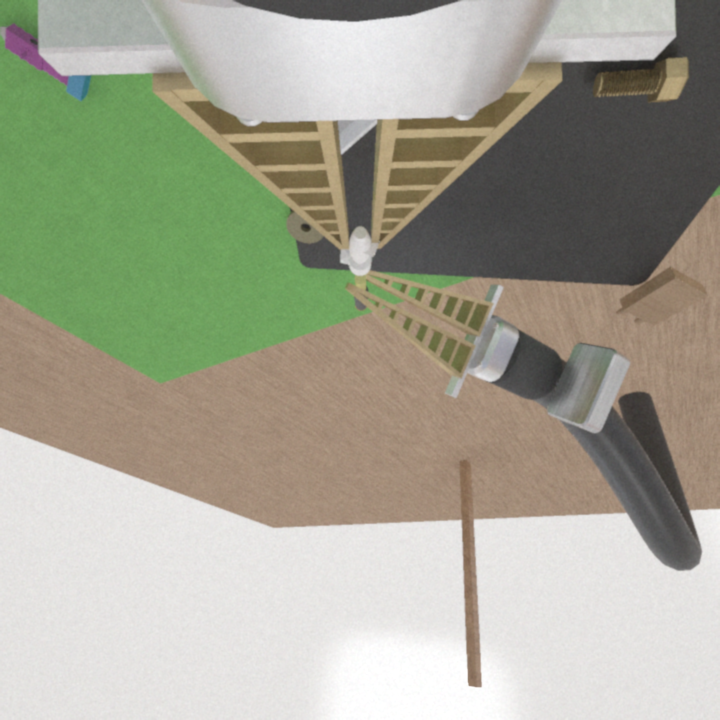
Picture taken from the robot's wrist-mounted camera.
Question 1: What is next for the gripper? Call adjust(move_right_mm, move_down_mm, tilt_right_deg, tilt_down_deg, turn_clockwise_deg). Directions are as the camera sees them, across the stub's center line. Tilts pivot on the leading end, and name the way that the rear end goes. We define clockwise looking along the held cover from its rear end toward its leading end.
adjust(0.0, -0.1, 0, 0, 0)
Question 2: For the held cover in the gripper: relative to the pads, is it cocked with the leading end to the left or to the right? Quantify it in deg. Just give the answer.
0°
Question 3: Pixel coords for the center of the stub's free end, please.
[360, 278]
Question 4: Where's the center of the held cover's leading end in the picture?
[360, 264]
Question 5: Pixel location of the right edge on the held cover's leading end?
[370, 264]
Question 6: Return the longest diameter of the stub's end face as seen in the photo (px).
12
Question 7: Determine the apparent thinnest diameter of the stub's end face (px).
11
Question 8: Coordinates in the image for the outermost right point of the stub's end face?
[366, 278]
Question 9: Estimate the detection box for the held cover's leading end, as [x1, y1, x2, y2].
[349, 254, 370, 275]
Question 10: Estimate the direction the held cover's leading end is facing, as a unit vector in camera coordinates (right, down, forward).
[0.00, -0.03, 1.00]
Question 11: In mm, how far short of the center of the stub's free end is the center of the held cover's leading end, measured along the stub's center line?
Can't tell exactly from nearly end-on: roughly 38 to 67 mm. A look from the side would settle it.
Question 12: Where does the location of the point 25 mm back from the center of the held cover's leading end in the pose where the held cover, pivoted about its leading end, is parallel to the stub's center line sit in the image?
[359, 254]
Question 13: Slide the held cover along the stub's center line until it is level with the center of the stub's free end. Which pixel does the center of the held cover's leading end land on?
[360, 278]
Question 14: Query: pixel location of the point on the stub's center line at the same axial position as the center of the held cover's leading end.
[360, 264]
